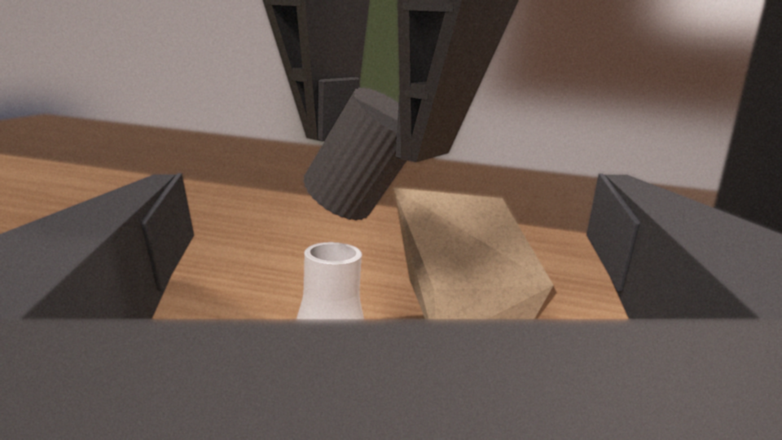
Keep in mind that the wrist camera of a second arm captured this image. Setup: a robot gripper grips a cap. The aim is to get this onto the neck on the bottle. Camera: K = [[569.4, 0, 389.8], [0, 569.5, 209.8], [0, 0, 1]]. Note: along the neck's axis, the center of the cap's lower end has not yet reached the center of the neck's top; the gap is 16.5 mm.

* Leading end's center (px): [337, 194]
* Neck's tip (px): [333, 252]
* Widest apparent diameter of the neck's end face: 57 px
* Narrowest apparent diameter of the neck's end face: 21 px
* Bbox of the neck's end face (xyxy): [304, 242, 361, 263]
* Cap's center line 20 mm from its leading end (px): [370, 142]
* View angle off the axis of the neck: 68°
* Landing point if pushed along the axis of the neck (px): [335, 245]
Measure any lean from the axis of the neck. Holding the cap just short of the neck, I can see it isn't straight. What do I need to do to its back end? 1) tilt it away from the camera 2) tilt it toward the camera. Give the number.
1
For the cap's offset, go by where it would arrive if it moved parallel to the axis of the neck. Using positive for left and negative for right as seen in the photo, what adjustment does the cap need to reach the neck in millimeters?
+0.6 mm
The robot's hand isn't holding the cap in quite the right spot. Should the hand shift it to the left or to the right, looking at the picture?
It should shift it to the left.
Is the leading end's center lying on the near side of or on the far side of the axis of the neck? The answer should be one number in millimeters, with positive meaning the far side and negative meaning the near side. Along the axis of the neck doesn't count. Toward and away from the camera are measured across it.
5.8
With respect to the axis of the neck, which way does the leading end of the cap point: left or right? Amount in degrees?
Left, 26°
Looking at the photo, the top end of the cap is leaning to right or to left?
right
